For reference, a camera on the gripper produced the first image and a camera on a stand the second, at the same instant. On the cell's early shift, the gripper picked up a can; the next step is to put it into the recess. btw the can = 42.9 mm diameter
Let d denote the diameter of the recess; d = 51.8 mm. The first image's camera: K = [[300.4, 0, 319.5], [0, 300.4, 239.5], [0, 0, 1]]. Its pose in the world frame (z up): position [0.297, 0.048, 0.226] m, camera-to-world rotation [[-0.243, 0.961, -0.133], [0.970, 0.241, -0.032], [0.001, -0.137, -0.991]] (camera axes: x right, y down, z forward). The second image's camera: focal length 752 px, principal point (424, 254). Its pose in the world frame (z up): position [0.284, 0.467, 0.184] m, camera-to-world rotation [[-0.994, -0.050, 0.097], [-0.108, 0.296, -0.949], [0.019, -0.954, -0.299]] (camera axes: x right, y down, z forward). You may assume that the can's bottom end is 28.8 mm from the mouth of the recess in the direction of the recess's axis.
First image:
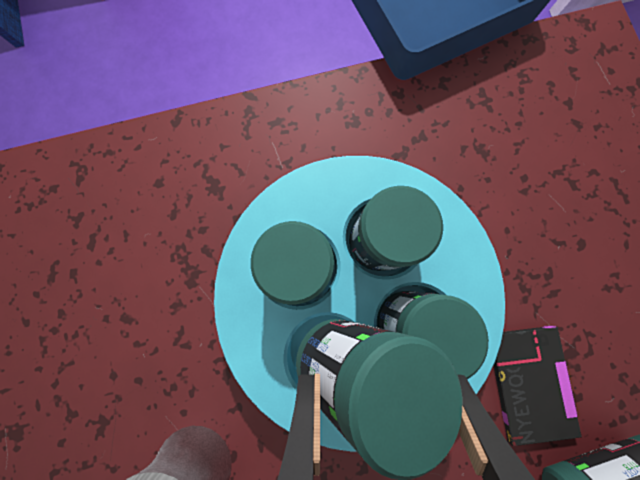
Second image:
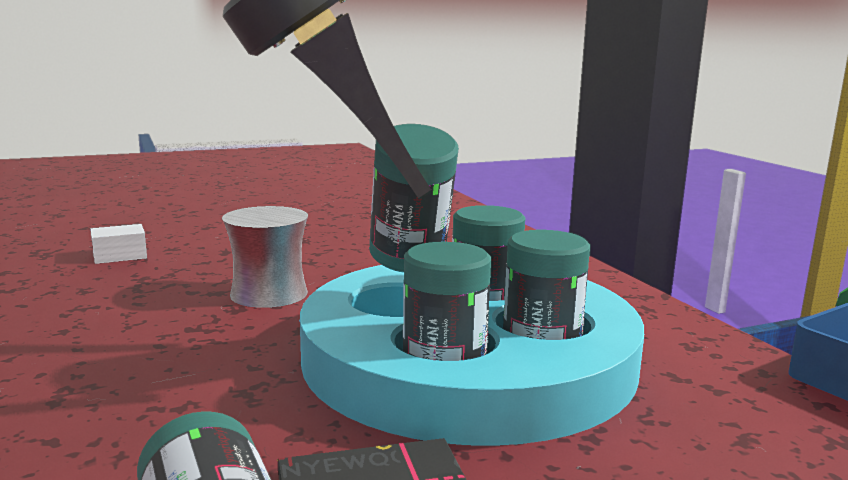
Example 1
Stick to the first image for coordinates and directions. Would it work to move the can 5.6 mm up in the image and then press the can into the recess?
Not yet. That move goes the wrong way. Swing the can's back end 18.3° left, pivoting on its leading end. Shift the can 5.6 mm down in the image. Then slide it straight in.
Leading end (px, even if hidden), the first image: (334, 360)
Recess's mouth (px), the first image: (327, 357)
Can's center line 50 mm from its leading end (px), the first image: (381, 388)
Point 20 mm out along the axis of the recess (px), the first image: (328, 366)
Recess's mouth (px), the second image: (396, 298)
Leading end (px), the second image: (407, 252)
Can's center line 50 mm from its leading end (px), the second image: (414, 174)
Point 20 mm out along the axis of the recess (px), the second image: (396, 265)
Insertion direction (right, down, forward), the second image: [-0.02, 0.95, 0.30]
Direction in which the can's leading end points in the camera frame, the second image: [-0.09, 0.81, 0.58]
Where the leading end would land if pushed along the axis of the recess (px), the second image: (406, 299)
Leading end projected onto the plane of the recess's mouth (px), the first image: (331, 348)
